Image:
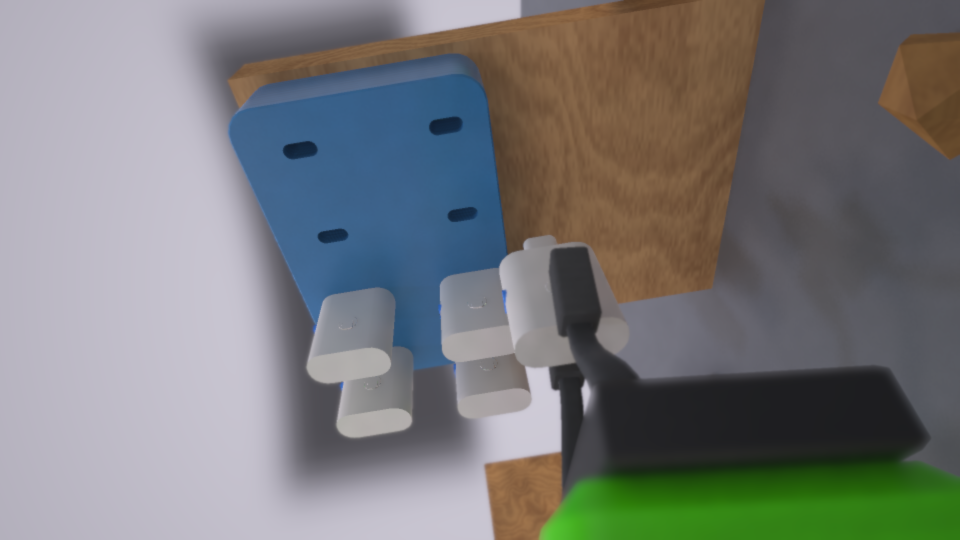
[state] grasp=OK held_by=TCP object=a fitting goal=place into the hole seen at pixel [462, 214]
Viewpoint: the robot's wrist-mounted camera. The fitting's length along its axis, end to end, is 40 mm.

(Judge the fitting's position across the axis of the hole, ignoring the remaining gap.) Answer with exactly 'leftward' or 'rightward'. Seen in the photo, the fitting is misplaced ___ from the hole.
rightward

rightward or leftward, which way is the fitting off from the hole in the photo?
rightward

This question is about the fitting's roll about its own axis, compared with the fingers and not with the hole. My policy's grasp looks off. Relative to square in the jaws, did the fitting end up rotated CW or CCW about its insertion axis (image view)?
CCW

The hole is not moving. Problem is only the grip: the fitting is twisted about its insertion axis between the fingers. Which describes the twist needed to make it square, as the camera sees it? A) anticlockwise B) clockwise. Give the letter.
B

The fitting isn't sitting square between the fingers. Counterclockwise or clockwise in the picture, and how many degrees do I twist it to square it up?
Clockwise, 3.6°
